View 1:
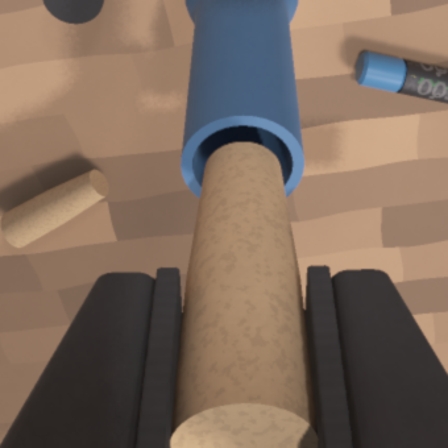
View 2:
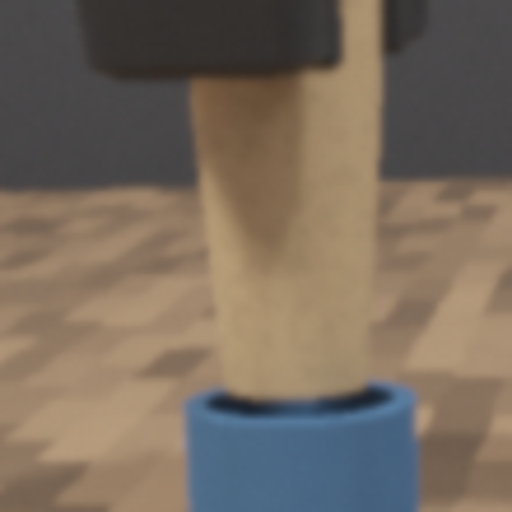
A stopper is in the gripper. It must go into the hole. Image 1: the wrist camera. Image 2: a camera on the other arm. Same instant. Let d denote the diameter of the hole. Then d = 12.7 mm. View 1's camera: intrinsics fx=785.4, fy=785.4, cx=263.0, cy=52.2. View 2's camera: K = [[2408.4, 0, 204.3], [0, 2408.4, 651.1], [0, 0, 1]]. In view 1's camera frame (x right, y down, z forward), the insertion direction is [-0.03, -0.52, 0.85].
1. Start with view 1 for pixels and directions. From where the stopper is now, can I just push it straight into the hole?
Yes. It's lined up and straight, so slide it straight in.
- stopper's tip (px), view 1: x=242, y=172
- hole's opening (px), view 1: x=242, y=165
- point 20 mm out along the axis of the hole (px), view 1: x=243, y=289
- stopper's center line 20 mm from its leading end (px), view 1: x=243, y=298
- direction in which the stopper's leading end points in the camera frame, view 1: [-0.03, -0.52, 0.85]
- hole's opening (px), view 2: x=299, y=399
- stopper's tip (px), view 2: x=296, y=384
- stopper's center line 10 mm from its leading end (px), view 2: x=291, y=232
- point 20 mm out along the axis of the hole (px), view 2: x=288, y=92
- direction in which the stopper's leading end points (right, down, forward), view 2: [0.05, 0.95, 0.29]
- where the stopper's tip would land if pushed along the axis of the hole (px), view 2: x=297, y=399
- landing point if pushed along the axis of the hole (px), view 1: x=242, y=166
